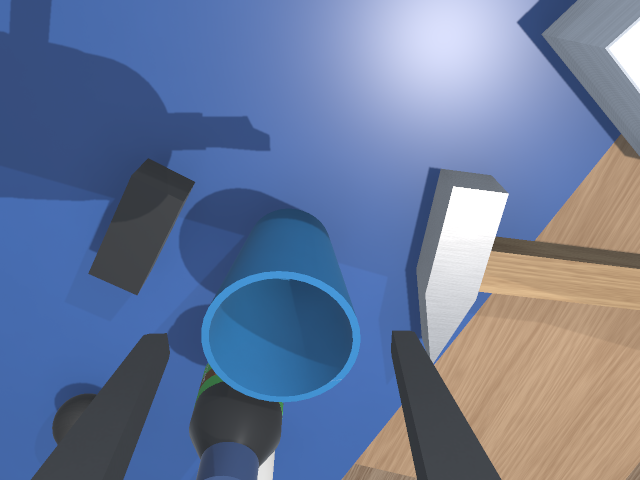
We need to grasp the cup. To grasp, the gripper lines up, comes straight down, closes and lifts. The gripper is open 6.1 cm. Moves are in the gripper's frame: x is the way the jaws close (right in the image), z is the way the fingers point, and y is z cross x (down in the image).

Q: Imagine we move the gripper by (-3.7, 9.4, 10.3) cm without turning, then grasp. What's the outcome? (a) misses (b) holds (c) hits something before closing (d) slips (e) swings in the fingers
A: c

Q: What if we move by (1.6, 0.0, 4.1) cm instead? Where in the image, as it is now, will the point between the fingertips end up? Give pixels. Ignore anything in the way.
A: (334, 269)

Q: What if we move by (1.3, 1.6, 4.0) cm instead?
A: (325, 309)

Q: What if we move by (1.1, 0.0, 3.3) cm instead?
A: (318, 282)

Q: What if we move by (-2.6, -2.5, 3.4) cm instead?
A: (199, 211)
